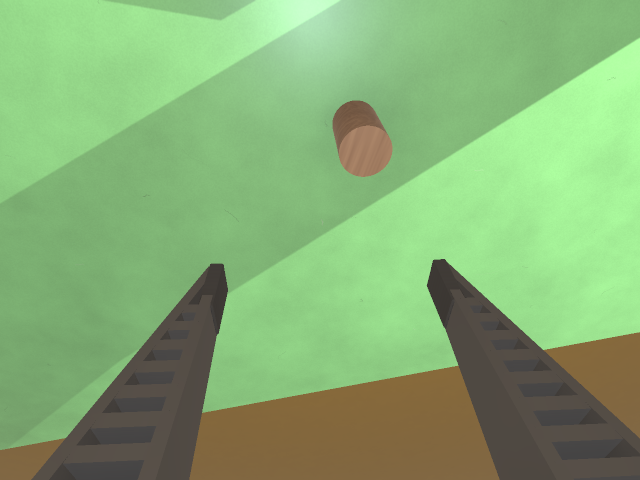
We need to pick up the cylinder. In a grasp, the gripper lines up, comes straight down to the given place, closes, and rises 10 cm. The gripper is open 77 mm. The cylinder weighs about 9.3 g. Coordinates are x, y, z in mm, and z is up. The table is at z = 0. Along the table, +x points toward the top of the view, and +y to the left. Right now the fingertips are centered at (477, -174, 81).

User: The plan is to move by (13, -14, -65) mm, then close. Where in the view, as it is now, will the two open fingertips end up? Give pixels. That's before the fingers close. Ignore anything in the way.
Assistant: (271, 170) and (424, 168)

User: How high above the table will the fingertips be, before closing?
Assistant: 16 mm

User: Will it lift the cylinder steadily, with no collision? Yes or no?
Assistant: No
